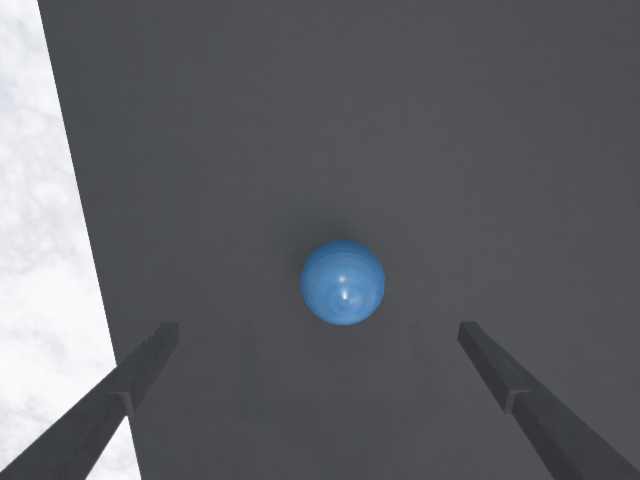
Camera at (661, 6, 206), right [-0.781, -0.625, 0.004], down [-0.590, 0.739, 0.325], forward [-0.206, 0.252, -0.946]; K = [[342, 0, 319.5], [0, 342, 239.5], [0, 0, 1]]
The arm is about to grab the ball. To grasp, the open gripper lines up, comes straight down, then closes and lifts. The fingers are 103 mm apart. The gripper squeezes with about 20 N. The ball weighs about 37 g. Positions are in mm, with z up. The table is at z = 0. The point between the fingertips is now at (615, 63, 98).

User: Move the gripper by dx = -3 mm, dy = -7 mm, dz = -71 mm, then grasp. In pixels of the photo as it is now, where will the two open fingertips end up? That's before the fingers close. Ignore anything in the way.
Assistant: (239, 253) and (422, 253)

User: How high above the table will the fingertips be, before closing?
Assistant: 27 mm

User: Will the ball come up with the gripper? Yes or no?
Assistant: No

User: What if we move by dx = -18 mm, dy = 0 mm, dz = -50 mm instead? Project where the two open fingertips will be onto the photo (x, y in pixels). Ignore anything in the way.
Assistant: (246, 294) and (444, 293)

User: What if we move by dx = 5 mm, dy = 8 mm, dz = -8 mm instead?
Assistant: (165, 325) and (427, 325)

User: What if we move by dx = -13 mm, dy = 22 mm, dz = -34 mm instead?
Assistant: (206, 336) and (417, 336)

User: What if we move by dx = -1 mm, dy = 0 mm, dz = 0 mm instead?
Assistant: (182, 333) and (460, 332)
